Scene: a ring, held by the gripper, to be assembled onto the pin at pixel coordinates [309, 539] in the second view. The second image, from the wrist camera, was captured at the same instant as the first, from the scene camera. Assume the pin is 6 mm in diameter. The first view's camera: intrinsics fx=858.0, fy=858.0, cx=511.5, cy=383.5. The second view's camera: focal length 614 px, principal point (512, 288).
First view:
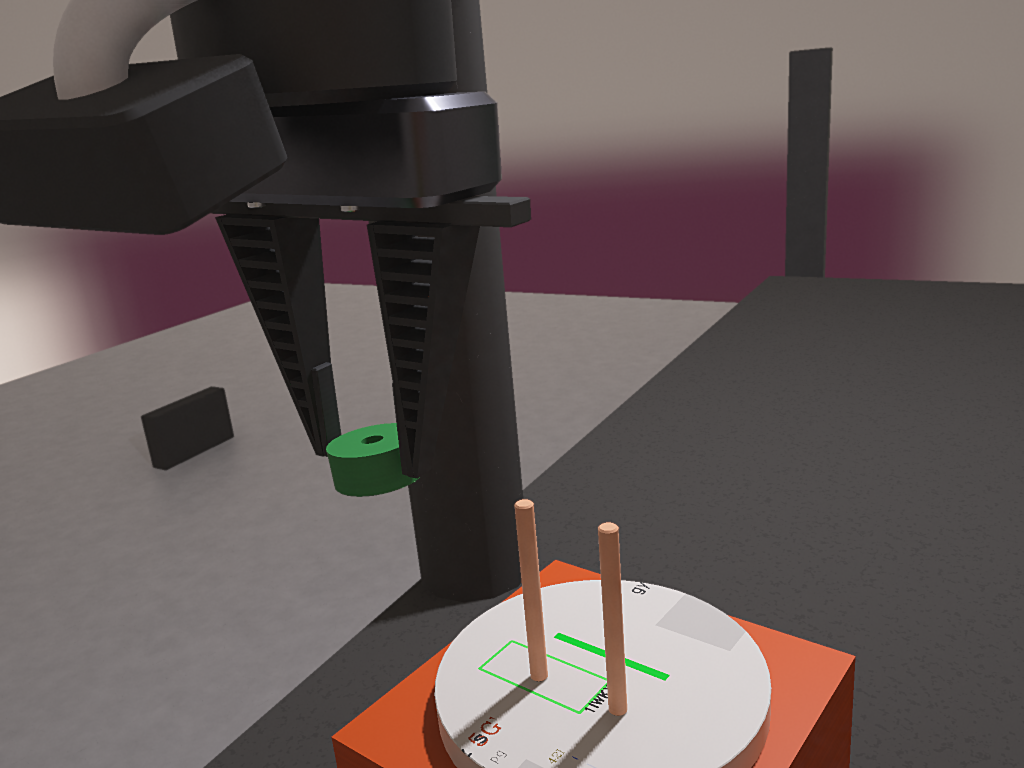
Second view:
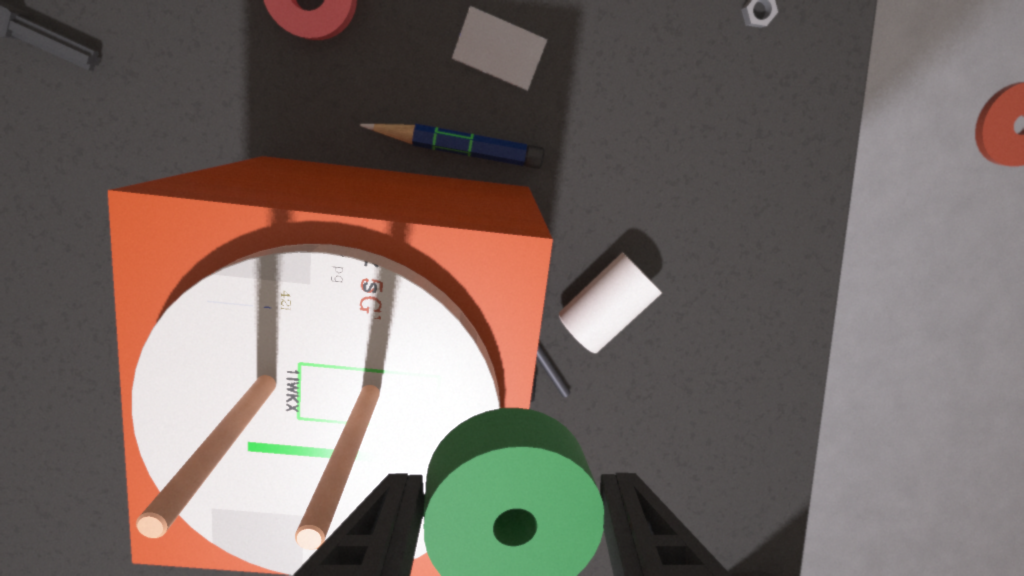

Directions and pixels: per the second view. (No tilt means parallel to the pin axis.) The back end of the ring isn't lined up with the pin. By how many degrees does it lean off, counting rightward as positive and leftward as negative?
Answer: +4°

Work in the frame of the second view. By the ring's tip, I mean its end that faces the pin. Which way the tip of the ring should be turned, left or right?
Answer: It should be turned to the right.

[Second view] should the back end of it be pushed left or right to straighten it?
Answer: left

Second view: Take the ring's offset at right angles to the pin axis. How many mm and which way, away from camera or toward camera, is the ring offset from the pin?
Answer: 29.2 mm toward the camera.

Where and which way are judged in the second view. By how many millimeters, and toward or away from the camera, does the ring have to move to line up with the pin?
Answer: 29.2 mm away from the camera.

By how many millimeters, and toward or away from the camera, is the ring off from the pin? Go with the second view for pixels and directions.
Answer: 29.2 mm toward the camera.

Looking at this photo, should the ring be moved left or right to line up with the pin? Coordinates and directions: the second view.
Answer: It should be moved left.
